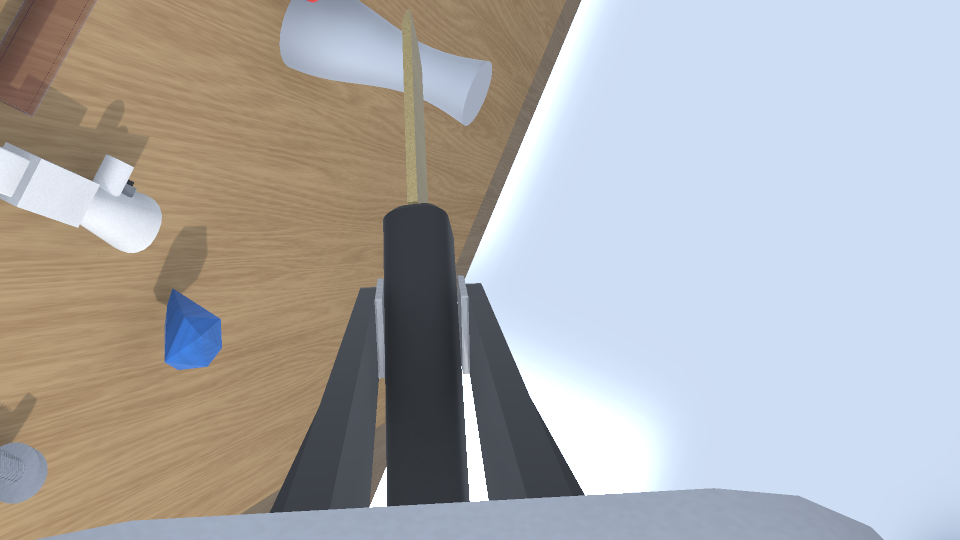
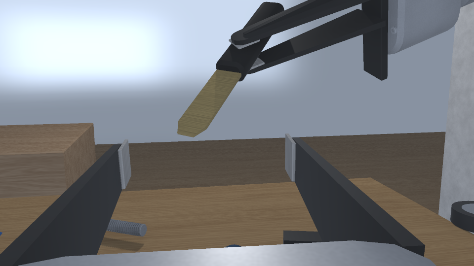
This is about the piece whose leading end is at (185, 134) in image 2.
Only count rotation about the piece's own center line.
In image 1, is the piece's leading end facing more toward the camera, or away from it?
away

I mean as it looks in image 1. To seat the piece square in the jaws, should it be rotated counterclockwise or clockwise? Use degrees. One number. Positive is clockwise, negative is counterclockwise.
+9

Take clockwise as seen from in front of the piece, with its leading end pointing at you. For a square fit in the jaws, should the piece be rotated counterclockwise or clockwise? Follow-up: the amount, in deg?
counterclockwise, 9°
